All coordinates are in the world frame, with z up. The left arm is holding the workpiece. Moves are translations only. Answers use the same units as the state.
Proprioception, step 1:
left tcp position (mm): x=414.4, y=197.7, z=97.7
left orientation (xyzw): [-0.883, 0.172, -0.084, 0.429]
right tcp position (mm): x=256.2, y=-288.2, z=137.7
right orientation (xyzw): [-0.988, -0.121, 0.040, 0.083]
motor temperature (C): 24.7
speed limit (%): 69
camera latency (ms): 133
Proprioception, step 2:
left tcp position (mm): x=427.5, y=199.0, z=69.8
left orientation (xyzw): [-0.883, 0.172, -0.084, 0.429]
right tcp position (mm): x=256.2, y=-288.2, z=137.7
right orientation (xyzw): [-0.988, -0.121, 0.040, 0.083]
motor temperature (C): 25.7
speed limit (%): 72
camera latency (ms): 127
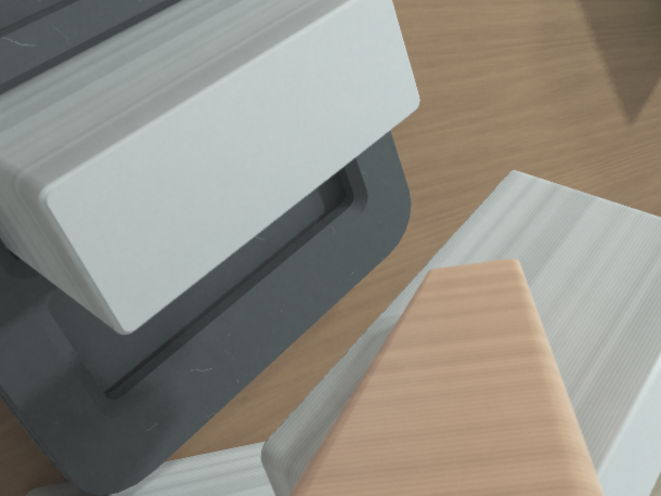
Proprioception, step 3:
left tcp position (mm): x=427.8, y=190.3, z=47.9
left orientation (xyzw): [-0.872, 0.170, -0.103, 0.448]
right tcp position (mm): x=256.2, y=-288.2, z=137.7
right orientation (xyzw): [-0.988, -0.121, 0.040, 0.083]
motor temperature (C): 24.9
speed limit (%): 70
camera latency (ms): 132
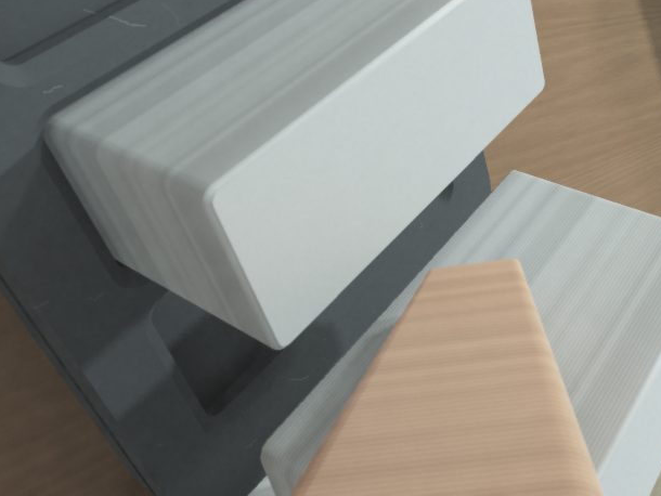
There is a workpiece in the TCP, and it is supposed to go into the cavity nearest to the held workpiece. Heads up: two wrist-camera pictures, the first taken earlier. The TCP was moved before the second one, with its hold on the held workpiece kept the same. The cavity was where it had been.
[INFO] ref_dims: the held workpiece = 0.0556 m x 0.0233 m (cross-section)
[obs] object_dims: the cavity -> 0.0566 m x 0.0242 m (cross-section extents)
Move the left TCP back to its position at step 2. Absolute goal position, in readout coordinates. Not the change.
x=427.5, y=199.0, z=69.8
